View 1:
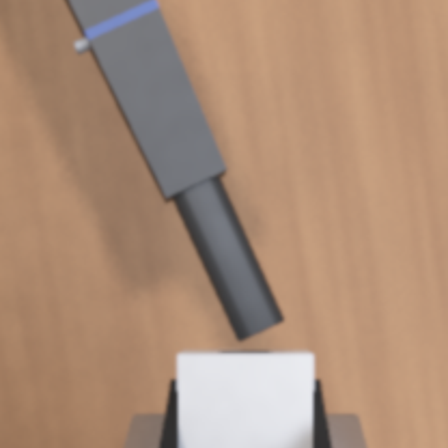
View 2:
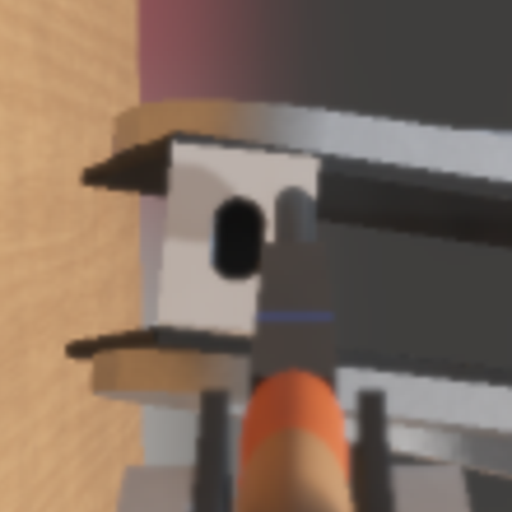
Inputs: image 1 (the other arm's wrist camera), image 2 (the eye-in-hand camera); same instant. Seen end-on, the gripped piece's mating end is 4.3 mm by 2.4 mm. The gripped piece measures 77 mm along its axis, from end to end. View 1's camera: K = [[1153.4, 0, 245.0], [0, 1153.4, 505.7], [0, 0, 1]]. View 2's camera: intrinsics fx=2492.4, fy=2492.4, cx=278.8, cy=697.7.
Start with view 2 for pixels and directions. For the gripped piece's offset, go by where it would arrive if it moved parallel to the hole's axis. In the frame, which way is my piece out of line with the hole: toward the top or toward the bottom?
top
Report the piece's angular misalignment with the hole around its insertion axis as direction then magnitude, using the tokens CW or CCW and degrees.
CCW 6
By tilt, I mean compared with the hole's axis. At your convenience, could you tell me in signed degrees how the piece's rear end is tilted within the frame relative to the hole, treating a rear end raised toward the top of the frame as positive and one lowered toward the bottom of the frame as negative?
-25°
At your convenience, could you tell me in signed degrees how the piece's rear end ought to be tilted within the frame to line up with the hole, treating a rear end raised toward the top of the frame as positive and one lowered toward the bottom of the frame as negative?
+25°
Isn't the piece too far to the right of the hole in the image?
Yes
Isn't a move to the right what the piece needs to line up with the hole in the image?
No
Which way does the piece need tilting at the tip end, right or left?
Left
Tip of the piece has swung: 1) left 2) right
2
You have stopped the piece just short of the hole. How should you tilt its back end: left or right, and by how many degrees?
Right, 3°
